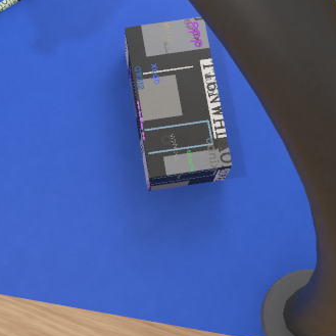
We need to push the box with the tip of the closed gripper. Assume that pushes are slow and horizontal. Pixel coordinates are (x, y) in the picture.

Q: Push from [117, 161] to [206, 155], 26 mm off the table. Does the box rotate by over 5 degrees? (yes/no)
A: yes
